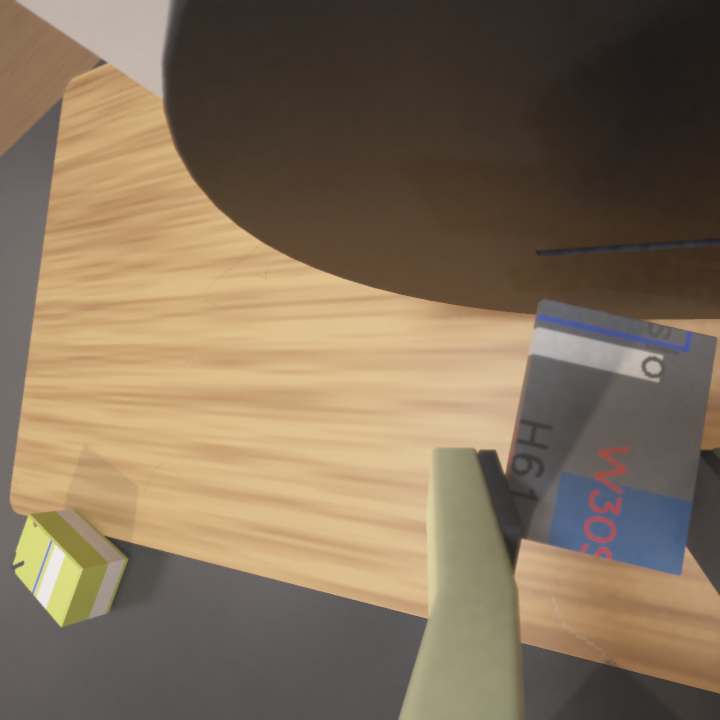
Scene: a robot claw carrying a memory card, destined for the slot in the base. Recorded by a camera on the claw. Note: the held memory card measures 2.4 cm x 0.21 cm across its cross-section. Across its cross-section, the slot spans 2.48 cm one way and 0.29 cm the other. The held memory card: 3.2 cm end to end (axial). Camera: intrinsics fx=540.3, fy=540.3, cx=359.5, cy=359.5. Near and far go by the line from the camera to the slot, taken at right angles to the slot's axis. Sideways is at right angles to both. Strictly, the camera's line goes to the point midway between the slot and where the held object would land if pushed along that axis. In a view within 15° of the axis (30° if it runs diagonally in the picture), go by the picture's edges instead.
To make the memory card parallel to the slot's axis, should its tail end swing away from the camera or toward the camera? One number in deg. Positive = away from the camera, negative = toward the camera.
5
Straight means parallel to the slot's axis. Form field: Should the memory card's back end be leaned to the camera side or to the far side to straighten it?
The back end should be leaned 5° to the far side.
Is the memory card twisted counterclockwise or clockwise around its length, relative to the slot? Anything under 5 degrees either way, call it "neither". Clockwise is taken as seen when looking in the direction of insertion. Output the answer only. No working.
clockwise
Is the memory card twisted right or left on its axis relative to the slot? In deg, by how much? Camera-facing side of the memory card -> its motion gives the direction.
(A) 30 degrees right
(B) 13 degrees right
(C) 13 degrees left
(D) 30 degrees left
A
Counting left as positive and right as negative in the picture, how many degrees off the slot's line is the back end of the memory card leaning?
6°
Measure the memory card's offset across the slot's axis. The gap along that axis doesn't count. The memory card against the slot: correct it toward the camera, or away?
toward the camera
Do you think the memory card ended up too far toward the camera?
No
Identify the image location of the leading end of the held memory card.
[626, 318]
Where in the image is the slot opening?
[629, 247]
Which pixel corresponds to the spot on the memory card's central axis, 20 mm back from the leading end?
[601, 462]
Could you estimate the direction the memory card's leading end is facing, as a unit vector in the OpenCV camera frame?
[0.22, -0.97, 0.12]
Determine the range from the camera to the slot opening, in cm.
8.5 cm
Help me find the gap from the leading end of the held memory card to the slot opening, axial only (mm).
10 mm
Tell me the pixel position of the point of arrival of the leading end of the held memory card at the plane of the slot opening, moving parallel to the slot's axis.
[629, 249]
